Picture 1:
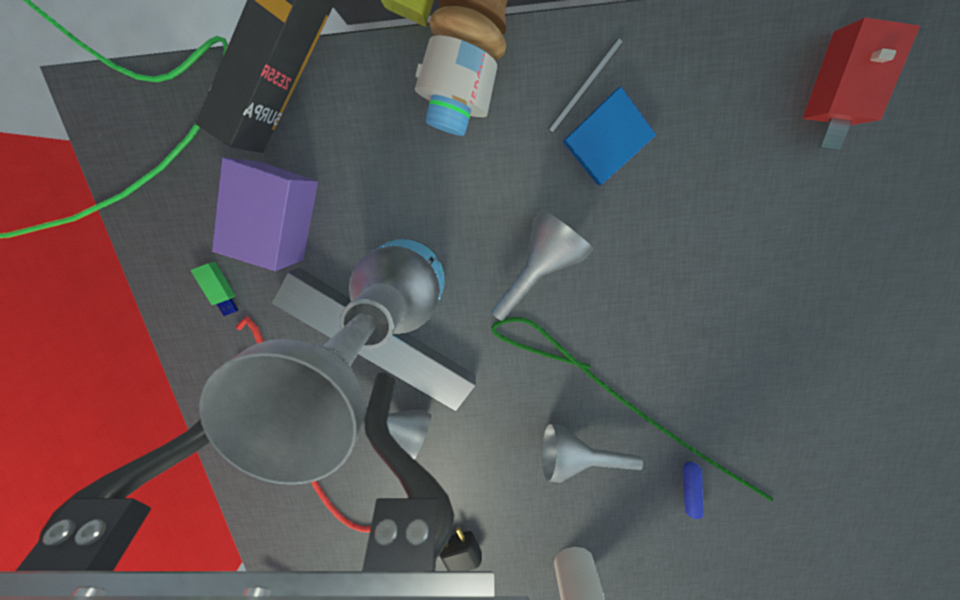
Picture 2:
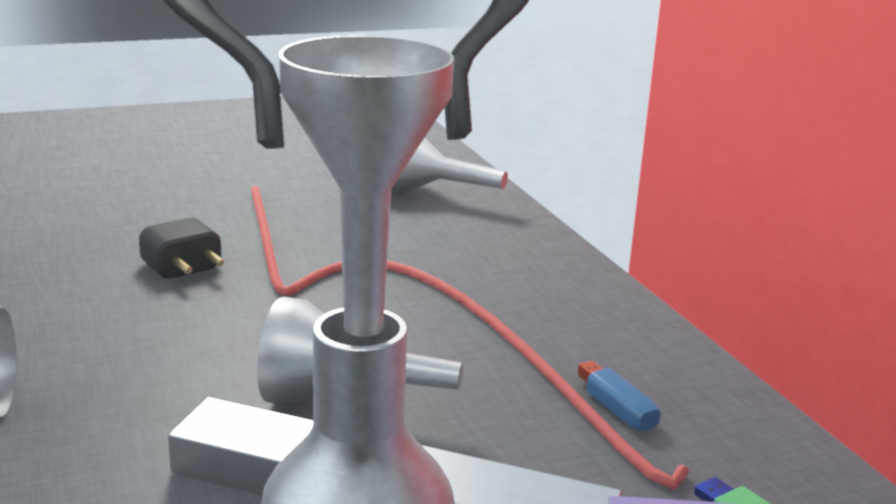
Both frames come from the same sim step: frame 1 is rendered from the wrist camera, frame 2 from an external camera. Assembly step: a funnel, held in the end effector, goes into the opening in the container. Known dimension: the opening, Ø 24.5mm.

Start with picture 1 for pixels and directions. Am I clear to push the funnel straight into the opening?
Yes. It's lined up and straight, so push it straight in.
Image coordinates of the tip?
[364, 323]
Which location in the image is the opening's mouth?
[366, 324]
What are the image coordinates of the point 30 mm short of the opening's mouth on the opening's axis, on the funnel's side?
[346, 349]
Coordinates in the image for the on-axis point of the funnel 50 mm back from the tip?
[325, 369]
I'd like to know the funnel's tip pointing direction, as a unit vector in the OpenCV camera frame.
[0.00, -0.30, 0.95]
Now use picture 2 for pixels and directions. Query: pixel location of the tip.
[363, 327]
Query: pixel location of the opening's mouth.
[360, 327]
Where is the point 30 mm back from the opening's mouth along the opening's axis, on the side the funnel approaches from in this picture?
[361, 236]
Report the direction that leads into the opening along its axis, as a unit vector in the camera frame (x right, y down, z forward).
[-0.04, 0.92, 0.40]
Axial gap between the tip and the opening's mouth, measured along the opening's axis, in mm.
0.2 mm
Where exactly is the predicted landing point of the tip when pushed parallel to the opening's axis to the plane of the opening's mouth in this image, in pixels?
[363, 327]
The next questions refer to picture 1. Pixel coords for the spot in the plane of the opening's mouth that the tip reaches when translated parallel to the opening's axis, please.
[364, 323]
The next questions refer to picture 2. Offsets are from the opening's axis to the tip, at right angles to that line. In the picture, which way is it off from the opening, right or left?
right
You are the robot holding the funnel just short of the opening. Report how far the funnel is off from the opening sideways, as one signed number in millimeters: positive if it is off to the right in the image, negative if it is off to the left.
+1.1 mm
